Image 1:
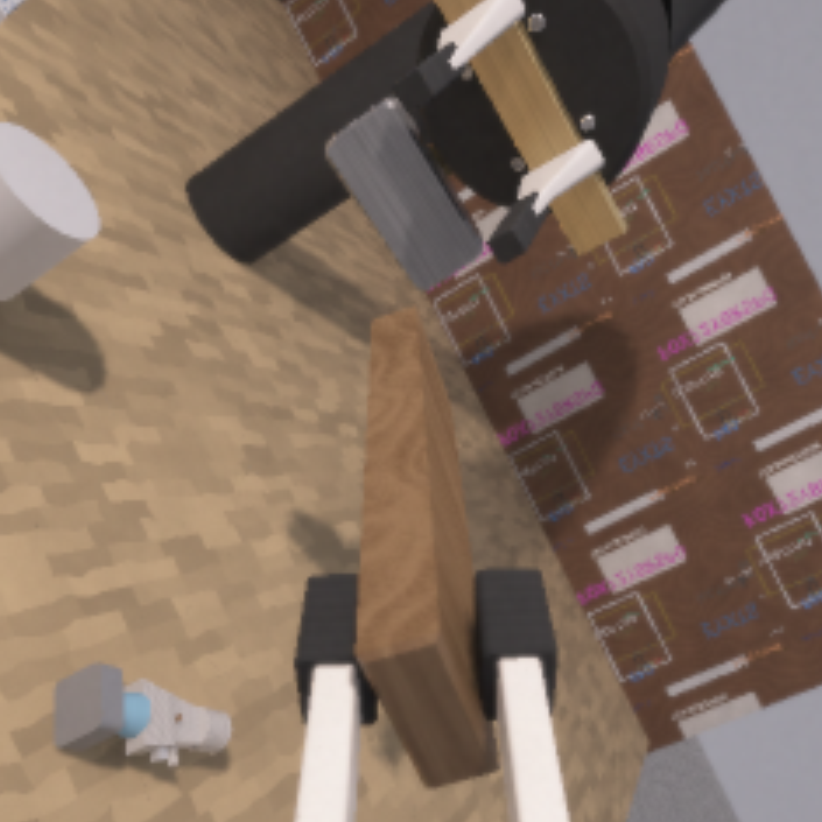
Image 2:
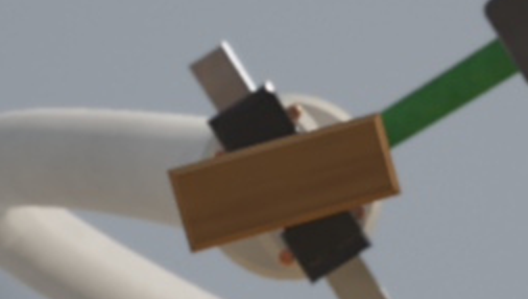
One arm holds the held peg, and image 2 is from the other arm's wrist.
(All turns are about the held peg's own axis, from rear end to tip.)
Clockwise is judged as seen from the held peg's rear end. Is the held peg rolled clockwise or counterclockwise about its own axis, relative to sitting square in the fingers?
counterclockwise
